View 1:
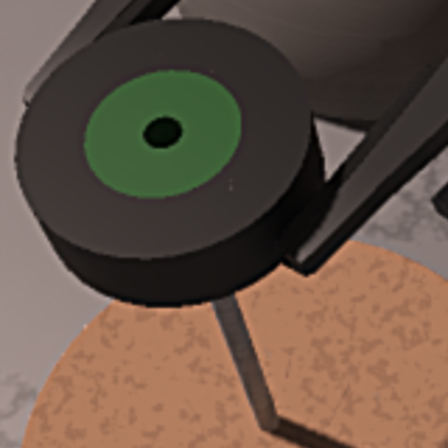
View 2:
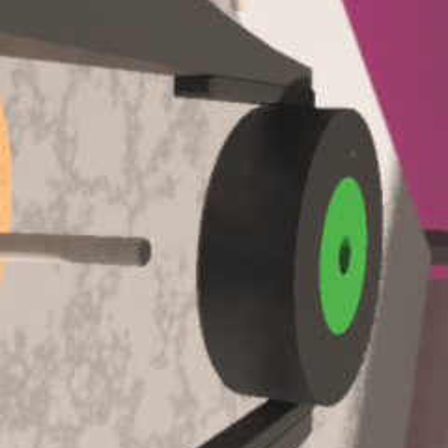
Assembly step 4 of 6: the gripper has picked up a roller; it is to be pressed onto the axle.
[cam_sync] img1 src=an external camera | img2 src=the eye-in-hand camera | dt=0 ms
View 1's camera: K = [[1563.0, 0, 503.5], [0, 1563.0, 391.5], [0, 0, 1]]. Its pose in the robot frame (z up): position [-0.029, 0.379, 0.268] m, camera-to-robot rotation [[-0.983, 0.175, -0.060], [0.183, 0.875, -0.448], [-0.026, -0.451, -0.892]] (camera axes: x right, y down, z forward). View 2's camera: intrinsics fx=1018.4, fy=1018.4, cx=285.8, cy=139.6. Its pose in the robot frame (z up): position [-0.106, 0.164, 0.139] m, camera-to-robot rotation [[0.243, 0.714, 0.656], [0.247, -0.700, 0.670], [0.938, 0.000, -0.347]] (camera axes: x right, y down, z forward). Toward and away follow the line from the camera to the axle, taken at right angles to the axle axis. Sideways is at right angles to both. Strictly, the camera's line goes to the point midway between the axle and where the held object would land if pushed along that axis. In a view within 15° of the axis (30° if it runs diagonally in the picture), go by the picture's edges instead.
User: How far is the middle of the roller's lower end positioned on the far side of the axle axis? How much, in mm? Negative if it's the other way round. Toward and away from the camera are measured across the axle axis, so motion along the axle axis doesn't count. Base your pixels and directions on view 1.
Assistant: -1.1
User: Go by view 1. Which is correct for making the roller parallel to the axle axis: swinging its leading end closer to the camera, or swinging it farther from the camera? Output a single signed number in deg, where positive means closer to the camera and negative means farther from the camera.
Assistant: -2
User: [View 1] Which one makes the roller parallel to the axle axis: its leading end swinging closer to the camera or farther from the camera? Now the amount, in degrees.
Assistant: farther, 2 deg
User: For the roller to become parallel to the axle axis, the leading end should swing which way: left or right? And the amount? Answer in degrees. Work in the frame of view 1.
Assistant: left, 1 deg
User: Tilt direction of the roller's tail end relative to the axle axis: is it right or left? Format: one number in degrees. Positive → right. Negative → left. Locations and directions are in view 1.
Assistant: -1
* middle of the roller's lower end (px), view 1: x=186, y=189
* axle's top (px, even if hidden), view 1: x=204, y=249
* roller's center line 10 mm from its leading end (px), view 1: x=168, y=146
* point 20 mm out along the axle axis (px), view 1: x=176, y=172
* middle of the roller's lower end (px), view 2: x=255, y=248
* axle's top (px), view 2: x=145, y=252
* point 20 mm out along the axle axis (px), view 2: x=274, y=257
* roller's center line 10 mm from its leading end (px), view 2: x=323, y=253
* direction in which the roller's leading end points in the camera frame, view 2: [-0.94, -0.04, 0.35]
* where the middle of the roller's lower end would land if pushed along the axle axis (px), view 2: x=146, y=243
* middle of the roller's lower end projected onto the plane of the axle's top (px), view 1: x=209, y=253
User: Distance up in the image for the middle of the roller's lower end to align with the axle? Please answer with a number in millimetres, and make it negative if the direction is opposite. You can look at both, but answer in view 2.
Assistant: -1.2
